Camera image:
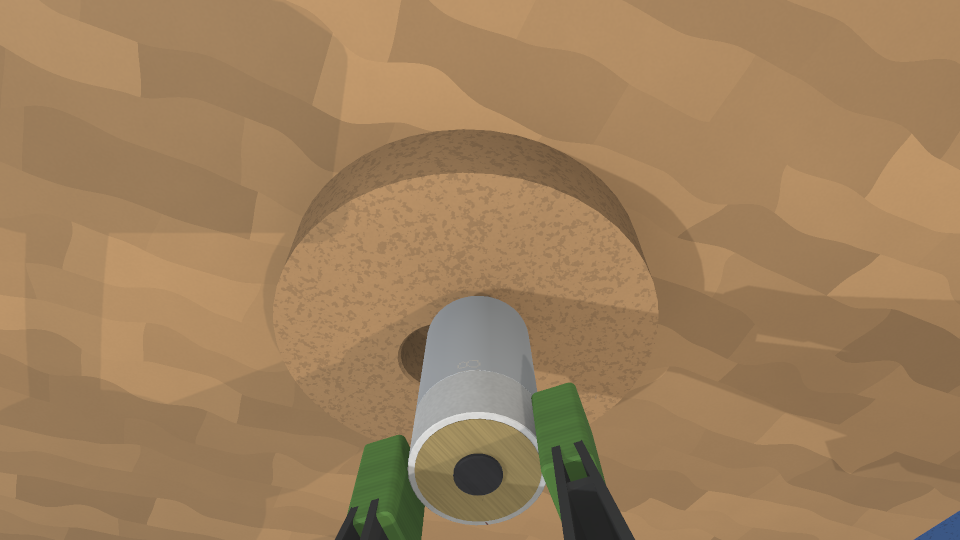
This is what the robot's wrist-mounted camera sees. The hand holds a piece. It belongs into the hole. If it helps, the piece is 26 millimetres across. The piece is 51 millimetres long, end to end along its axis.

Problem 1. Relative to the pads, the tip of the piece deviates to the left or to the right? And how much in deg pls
0 deg
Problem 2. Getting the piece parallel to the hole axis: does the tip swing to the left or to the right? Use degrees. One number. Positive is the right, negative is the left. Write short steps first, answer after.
Tip at [477, 341]
50 mm back along its center line: [478, 472]
If it were straight, that would be at [480, 520]
The difference has a component of 4.0 px to the left
At about 5.29 px/mm, that's 4.0 / 5.29 = 0.8 mm
Its rear end leans asin(0.8 / 50) = 1° that way, so its tip points to the right
Answer: -1
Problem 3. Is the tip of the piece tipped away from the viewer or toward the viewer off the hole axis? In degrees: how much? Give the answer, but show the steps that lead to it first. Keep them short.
Tip at [477, 341]
50 mm back along its center line: [478, 472]
If it were straight, that would be at [480, 520]
The difference has a component of 40.0 px toward the viewer
At about 3.05 px/mm, that's 40.0 / 3.05 = 13.1 mm
Its rear end leans asin(13.1 / 50) = 15° that way, so its tip points away from the viewer
Answer: 15 deg away
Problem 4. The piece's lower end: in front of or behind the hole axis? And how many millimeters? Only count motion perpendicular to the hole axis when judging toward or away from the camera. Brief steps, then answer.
Tip at [477, 341], hole at [447, 359]
Gap along the axis ≈ 9.6 mm
Pushed straight in, it lands at [477, 316]
Its miss has a component of 43.5 px toward the viewer
Scale that way ≈ 2.65 px/mm
Offset = 43.5 / 2.65 = 16.4 mm
Answer: 16.4 mm in front
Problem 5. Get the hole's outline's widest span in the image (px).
94
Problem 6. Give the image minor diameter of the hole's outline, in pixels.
66
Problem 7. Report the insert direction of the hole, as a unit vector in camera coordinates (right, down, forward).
[-0.01, -0.62, 0.79]
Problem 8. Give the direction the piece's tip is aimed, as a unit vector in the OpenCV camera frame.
[0.00, -0.39, 0.92]
